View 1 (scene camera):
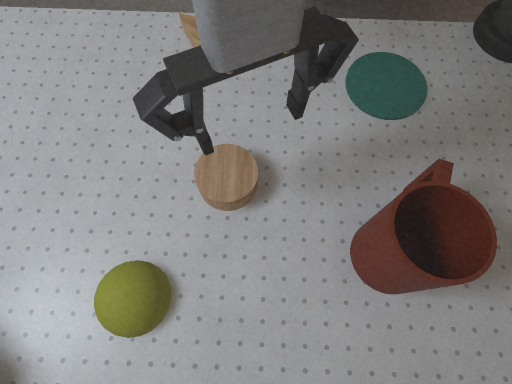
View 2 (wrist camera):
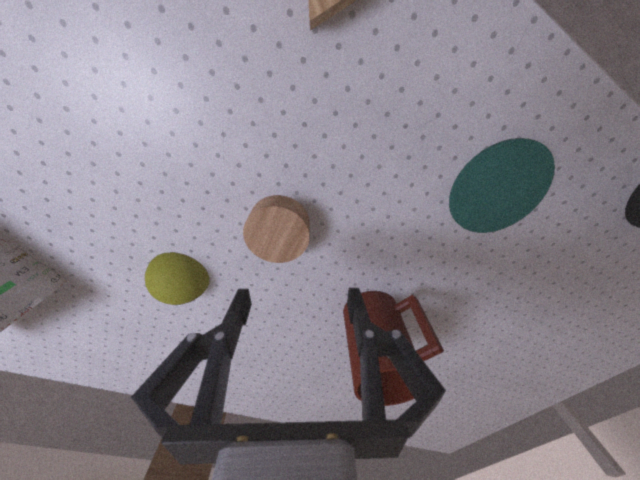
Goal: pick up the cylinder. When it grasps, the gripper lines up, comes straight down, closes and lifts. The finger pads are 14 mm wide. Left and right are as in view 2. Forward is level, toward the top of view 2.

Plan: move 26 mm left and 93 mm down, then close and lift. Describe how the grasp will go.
It's held firmly, and lifts cleanly.

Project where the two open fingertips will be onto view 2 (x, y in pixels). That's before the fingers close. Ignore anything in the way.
(245, 231) and (311, 230)
